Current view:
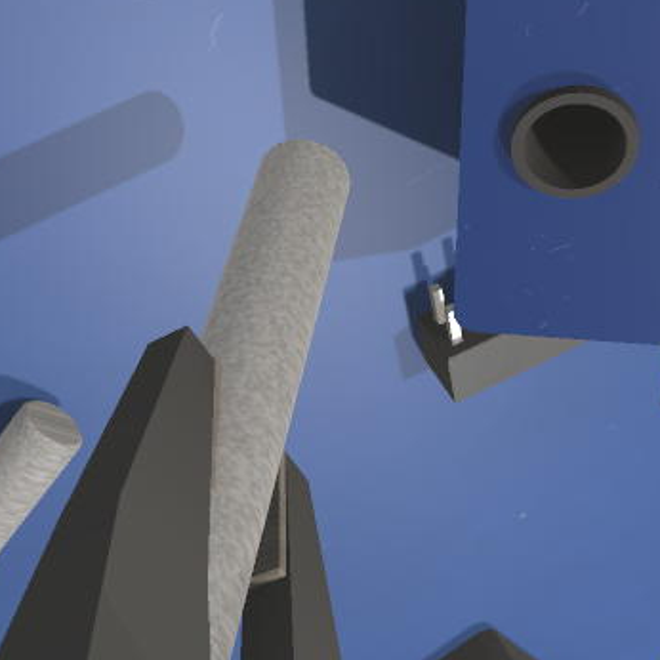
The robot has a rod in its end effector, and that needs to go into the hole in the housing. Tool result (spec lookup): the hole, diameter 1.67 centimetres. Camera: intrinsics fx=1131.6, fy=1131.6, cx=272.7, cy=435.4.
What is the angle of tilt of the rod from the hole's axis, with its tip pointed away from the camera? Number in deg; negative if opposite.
0
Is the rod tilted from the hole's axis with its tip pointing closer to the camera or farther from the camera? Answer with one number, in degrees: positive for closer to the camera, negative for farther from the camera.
0
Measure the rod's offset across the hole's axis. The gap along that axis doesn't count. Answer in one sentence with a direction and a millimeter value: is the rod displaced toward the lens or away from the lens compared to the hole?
It is displaced 8.2 mm away from the lens.
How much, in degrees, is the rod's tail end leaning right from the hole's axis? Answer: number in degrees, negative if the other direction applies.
0
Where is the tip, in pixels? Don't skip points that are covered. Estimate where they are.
[305, 175]
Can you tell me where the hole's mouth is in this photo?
[574, 147]
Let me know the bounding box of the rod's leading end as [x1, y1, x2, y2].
[265, 140, 344, 208]
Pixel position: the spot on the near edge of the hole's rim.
[586, 104]
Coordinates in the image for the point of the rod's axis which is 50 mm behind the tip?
[242, 386]
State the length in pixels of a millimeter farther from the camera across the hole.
5.3
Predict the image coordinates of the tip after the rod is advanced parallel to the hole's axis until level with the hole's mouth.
[312, 150]
